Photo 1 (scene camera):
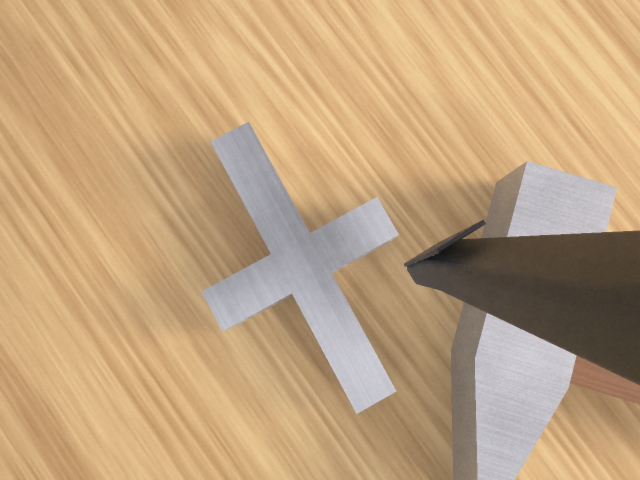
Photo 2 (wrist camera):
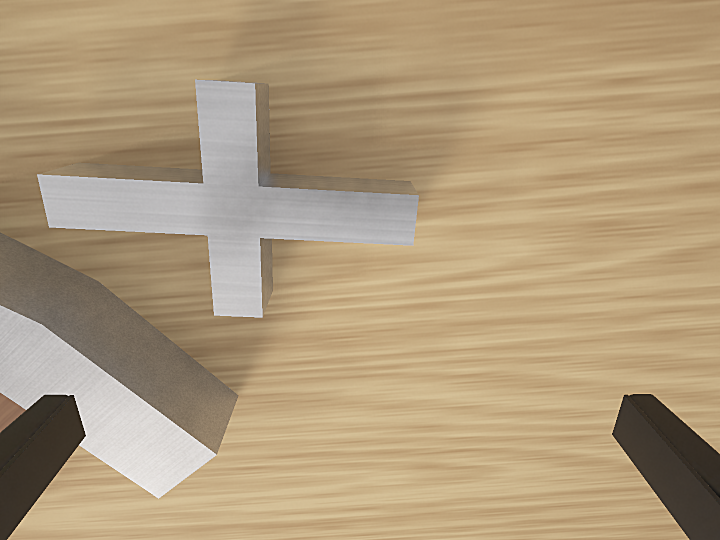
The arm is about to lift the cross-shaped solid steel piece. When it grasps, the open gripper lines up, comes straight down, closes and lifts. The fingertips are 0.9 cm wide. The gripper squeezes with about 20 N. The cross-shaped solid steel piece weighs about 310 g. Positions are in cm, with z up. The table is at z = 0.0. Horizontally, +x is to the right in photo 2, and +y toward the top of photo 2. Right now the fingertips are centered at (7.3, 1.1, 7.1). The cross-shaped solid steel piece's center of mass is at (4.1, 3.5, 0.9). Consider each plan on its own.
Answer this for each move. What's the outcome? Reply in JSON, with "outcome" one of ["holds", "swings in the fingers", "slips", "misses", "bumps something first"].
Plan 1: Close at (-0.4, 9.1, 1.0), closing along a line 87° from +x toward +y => {"outcome": "bumps something first"}
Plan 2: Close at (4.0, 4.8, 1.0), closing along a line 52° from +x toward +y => {"outcome": "holds"}
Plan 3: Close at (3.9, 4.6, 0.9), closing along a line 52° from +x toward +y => {"outcome": "holds"}
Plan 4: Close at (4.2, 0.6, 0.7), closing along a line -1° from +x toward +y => {"outcome": "bumps something first"}
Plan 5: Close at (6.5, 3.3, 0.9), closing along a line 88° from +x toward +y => {"outcome": "holds"}
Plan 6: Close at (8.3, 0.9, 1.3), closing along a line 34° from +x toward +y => {"outcome": "misses"}
